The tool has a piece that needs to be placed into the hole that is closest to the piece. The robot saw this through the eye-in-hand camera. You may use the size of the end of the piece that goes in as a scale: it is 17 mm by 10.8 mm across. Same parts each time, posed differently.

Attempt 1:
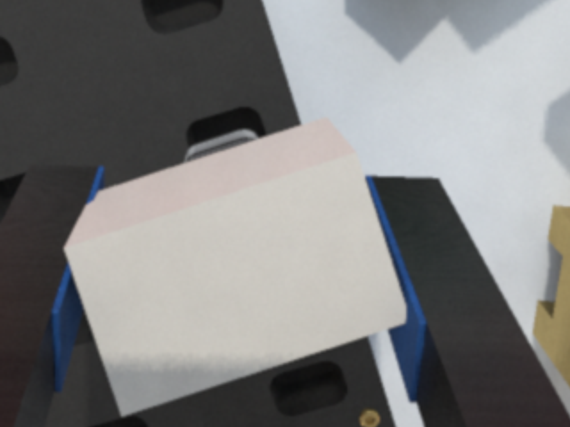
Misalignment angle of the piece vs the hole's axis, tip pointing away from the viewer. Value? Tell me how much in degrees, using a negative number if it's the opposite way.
+5.1
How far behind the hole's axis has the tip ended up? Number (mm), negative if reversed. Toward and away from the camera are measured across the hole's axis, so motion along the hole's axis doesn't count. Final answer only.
+3
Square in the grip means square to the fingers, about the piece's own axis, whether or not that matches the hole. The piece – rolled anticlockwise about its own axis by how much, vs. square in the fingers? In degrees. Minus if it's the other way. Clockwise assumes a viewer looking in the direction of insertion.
+20.0
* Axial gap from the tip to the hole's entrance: 8 mm

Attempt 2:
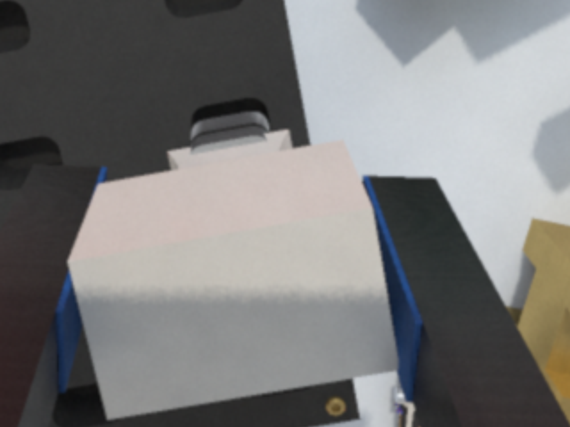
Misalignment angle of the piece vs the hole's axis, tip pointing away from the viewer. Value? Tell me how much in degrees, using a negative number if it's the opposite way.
+0.2
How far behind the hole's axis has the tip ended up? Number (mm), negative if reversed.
0
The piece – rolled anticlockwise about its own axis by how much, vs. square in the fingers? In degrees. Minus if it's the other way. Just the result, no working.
+12.9
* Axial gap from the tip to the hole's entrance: 9 mm

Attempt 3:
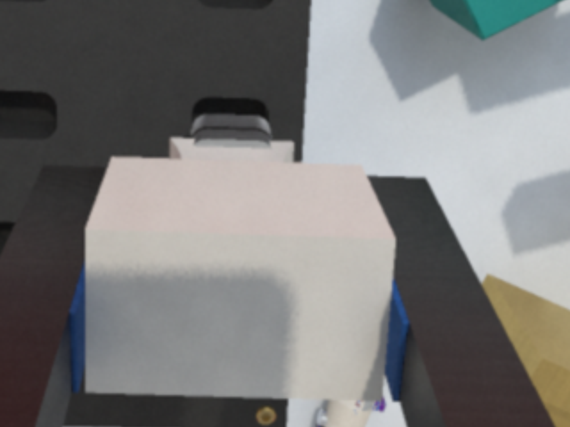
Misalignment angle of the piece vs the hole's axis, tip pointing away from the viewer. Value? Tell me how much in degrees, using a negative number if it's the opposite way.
0.0
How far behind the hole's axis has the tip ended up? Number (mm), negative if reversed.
0
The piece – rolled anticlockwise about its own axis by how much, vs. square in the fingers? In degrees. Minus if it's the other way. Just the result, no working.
0.0
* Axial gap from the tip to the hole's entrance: 10 mm

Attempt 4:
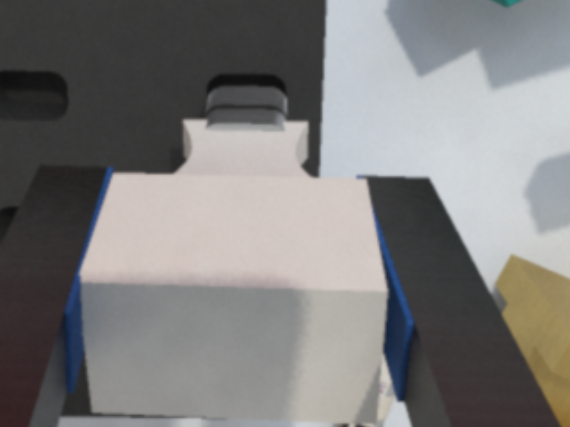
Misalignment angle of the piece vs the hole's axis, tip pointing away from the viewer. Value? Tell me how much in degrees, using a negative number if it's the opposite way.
-11.2
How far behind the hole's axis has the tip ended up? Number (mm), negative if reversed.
0
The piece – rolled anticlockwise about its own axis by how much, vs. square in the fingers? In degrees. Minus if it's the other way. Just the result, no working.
+3.1
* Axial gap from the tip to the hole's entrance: 6 mm
